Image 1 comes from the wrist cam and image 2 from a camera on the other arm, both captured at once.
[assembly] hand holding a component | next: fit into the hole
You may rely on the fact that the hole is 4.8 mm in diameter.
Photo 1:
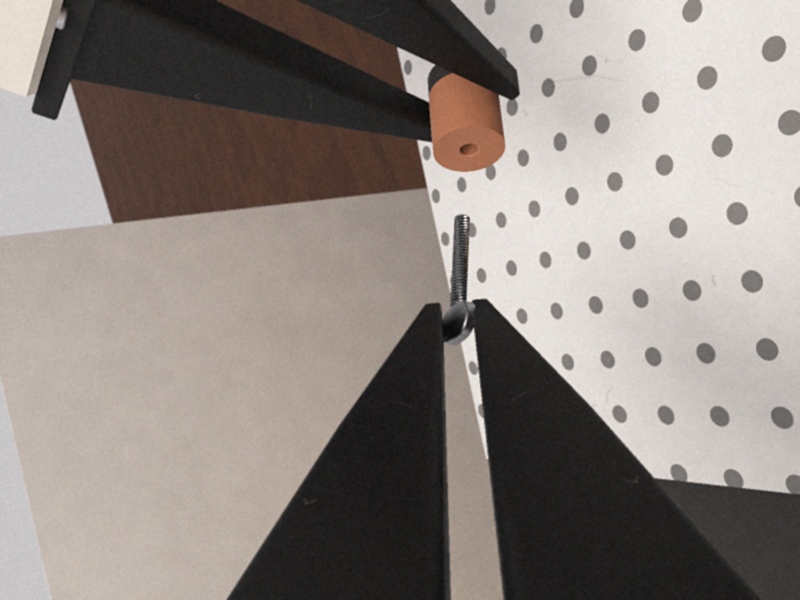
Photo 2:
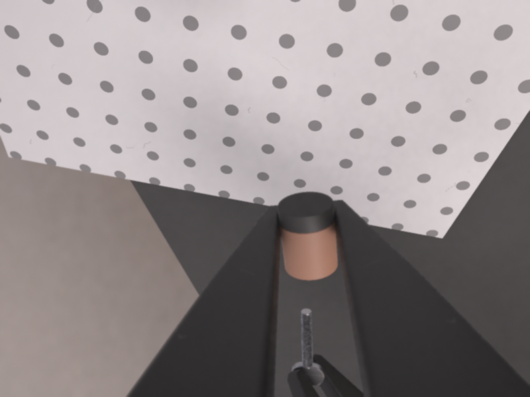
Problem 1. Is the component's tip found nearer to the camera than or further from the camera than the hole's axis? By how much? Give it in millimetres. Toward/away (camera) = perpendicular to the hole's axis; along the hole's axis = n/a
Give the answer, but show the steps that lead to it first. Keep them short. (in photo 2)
Photo 2: tip at (306,311), hole at (311,264)
Photo 1: tip at (462,218), hole at (469,150)
Let g be the gap along the axis, d the offset away from photo 2's camera, and s the offset to the right in photo 2
s ≈ -3.4 mm
In photo 2 it looks 16.7 mm out along the axis: 0.83 g - 0.55 d - 0.01 s = 16.7
In photo 1 it looks 16.0 mm out along the axis: 0.8 g + 0.42 d - 0.44 s = 16.0
Solving: g = 19.0 mm, d = -1.6 mm
So: Nearer, 1.6 mm
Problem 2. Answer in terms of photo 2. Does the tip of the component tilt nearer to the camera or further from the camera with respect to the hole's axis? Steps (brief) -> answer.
Tip at (306,311)
20 mm back along its center line: (307,356)
If it were straight, that would be at (310,352)
The difference has a component of 3.6 px nearer to the camera
At about 1.92 px/mm, that's 3.6 / 1.92 = 1.9 mm
Its rear end leans asin(1.9 / 20) = 5° that way, so its tip points further from the camera
So: Further
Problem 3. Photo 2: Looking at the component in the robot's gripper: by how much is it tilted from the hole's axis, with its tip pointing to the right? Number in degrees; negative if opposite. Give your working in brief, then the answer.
Tip at (306,311)
20 mm back along its center line: (307,356)
If it were straight, that would be at (310,352)
The difference has a component of 3.6 px to the left
At about 2.63 px/mm, that's 3.6 / 2.63 = 1.4 mm
Its rear end leans asin(1.4 / 20) = 4° that way, so its tip points to the right
So: +4
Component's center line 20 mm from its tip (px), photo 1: (459,290)
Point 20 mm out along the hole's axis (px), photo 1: (476,216)
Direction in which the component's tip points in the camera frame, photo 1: [0.07, -0.90, 0.43]
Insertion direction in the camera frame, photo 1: [-0.04, -0.90, 0.44]
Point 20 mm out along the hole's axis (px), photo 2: (315,310)
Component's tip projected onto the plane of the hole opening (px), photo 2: (301,267)
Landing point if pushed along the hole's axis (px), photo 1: (456,155)
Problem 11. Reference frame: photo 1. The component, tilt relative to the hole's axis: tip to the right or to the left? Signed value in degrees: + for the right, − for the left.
+7
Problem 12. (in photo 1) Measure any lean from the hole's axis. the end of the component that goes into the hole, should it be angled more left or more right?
left
